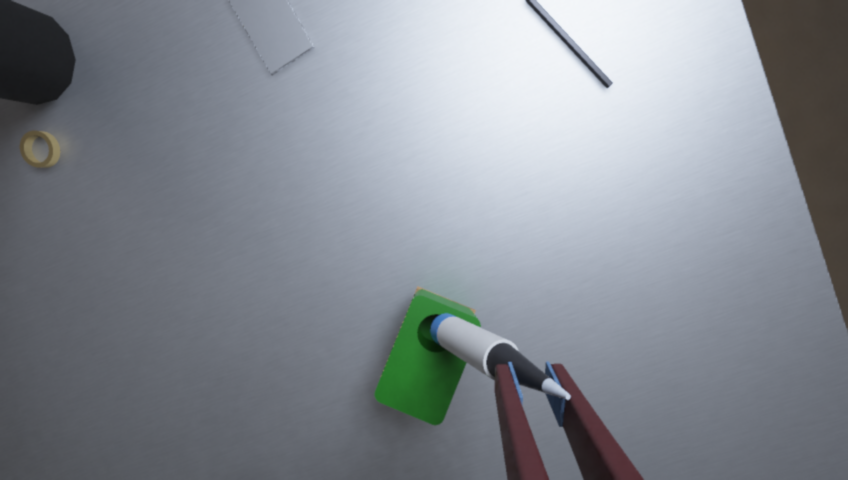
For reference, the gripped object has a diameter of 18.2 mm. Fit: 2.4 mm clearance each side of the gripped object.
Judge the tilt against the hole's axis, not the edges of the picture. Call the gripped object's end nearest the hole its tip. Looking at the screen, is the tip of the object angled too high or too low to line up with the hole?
Too high
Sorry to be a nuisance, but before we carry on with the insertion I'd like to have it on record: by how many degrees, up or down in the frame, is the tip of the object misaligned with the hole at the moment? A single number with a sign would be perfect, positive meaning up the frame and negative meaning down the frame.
+3°
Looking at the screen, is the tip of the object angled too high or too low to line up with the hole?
Too high
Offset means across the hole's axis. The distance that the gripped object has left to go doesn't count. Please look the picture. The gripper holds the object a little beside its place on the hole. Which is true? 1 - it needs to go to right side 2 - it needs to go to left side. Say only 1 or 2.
2
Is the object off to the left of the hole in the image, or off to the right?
It's off to the right.
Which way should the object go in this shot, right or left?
It should go left.
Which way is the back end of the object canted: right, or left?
It's canted right.
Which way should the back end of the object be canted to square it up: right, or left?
It should be canted left.
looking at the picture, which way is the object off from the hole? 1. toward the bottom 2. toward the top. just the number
2
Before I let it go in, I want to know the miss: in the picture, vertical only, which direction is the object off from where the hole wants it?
Up
